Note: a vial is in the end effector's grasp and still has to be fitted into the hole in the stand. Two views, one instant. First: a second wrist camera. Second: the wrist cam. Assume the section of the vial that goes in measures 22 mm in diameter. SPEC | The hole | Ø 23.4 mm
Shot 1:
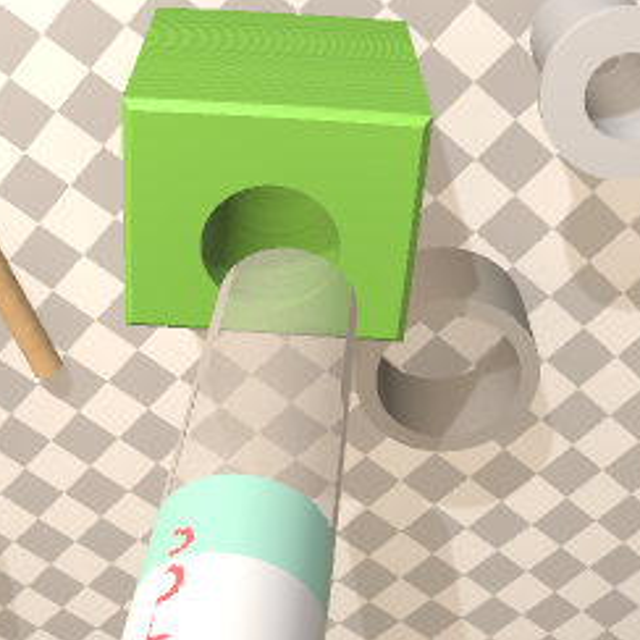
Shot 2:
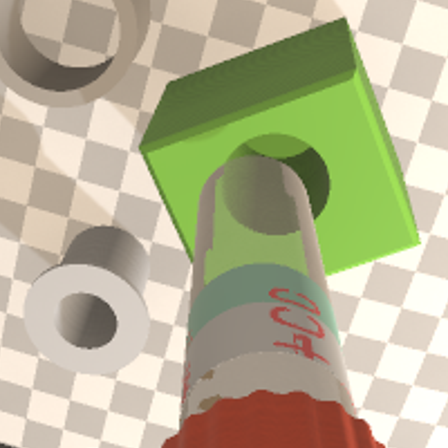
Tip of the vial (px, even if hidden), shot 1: (288, 305)
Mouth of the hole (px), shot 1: (270, 248)
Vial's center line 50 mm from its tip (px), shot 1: (247, 526)
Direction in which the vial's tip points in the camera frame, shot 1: [0.18, -0.58, 0.80]
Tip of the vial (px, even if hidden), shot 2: (253, 206)
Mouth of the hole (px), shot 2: (275, 185)
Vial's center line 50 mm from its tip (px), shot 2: (261, 321)
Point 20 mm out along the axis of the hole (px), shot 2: (272, 224)
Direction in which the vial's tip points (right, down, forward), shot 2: [-0.03, -0.25, 0.97]
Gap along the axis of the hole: 13.8 mm
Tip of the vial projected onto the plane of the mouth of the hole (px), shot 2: (256, 180)
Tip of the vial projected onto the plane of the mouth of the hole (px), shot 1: (289, 262)
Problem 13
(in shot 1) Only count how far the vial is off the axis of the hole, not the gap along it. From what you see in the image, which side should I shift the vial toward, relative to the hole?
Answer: The left
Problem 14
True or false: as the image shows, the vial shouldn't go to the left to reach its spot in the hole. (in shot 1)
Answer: False
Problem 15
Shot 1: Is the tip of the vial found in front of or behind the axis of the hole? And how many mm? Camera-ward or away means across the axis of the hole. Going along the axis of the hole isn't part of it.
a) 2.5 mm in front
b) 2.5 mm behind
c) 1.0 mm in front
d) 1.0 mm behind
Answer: b
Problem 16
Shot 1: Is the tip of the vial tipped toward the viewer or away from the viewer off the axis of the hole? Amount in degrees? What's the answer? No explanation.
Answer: Toward, 1.3 degrees
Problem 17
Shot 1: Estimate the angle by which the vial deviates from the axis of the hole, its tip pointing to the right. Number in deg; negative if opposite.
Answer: 4.7
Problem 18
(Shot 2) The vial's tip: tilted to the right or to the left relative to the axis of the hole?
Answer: Left
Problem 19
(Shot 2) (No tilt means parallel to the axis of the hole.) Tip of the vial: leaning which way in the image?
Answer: Left
